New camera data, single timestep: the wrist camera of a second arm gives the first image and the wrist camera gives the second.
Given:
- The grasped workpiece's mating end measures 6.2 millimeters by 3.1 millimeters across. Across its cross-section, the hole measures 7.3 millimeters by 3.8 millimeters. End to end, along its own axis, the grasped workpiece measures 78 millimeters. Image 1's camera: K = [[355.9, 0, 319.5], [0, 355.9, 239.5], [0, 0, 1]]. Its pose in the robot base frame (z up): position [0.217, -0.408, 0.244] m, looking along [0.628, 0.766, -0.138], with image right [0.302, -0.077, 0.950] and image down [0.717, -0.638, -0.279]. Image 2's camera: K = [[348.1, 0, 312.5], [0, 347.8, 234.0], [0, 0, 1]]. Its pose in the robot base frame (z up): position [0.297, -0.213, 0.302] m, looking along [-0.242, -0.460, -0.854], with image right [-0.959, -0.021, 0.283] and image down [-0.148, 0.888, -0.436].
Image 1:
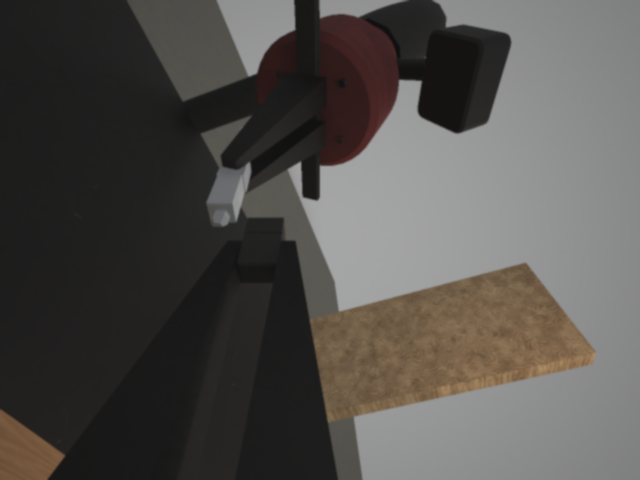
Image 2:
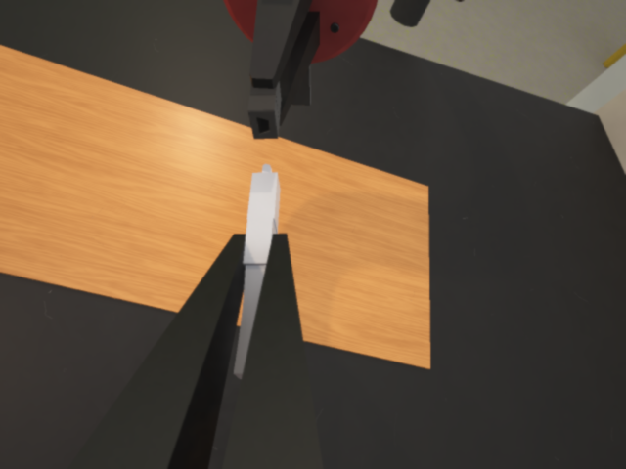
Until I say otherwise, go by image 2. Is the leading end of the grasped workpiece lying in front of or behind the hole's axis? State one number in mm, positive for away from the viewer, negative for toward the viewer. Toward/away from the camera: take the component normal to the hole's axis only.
18.5
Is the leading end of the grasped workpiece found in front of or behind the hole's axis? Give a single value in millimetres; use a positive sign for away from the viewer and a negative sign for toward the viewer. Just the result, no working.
18.5
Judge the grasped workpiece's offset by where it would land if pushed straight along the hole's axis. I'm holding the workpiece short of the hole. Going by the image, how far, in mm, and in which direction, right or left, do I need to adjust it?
3.1 mm, left
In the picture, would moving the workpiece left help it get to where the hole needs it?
Yes
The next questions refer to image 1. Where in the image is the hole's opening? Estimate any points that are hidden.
(267,226)
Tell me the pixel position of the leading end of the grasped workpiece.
(217,224)
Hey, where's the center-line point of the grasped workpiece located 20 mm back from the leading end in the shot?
(227,194)
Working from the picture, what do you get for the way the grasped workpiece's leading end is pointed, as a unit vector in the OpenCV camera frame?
[0.00, 0.66, -0.75]
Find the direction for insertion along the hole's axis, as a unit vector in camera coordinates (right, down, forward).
[0.00, 0.66, -0.75]
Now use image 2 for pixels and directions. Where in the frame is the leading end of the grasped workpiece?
(268,166)
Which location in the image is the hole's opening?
(263,125)
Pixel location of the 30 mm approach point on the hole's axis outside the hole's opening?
(256,192)
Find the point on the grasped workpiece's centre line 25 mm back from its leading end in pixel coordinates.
(263,219)
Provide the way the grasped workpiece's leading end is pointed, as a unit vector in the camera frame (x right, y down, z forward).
[0.00, -0.85, 0.53]
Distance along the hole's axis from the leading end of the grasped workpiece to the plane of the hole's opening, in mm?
2.0 mm
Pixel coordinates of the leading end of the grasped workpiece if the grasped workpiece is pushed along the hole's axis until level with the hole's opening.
(268,163)
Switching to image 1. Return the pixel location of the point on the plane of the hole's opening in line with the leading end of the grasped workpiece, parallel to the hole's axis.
(216,228)
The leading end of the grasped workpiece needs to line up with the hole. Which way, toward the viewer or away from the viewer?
Toward
